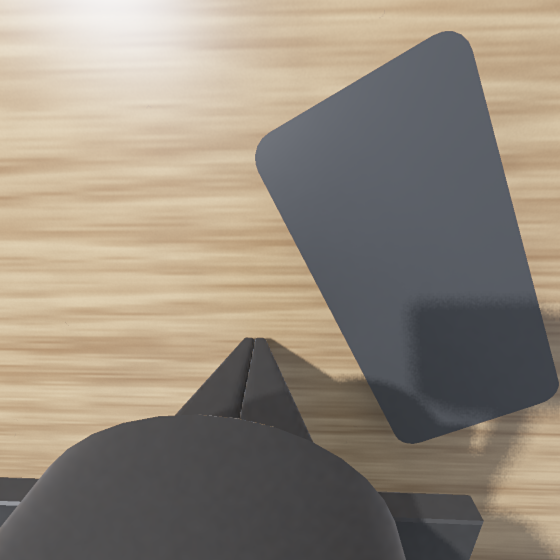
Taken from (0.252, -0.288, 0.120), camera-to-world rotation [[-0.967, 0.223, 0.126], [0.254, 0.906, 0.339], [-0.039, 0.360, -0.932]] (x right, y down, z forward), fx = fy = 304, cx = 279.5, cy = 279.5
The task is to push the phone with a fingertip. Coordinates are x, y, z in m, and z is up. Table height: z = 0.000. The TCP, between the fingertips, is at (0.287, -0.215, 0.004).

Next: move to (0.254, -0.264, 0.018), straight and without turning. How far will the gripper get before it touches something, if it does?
All the way
